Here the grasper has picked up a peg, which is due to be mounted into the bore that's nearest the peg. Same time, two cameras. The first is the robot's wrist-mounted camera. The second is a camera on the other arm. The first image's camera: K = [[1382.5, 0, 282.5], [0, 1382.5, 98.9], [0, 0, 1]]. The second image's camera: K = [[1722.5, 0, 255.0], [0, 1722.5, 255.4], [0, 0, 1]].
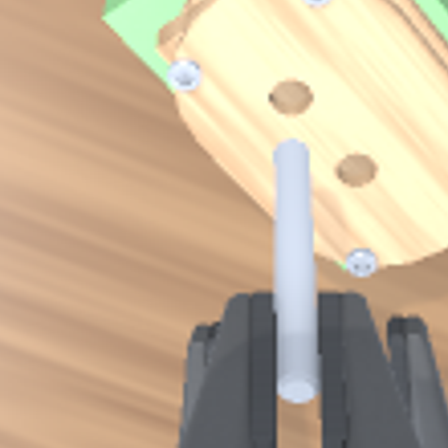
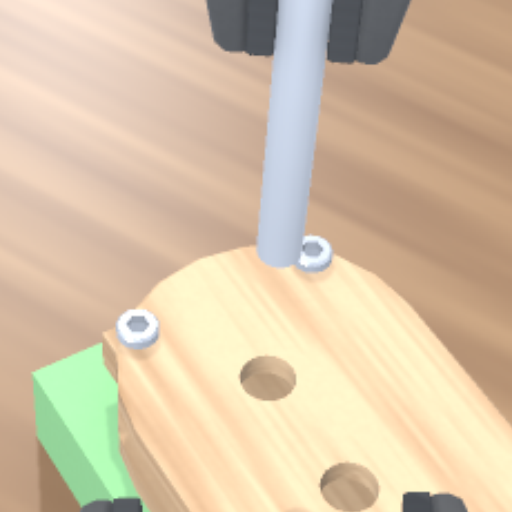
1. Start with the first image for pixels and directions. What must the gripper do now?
Tilt the peg's rear end 2.6° towards the camera, pivoting on its leading end. Shift the peg 3 mm away from the camera. Then push it straight in.
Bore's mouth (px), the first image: (291,97)
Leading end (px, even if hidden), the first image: (291,150)
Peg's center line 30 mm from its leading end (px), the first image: (297,346)
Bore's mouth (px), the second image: (268,378)
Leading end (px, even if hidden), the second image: (278,253)
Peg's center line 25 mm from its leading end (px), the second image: (300,52)
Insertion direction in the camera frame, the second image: [-0.05, 0.66, 0.75]
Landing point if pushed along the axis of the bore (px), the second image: (269,355)
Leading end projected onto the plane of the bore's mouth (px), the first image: (290,79)
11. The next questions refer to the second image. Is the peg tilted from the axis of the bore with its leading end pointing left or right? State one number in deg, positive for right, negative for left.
-0.4
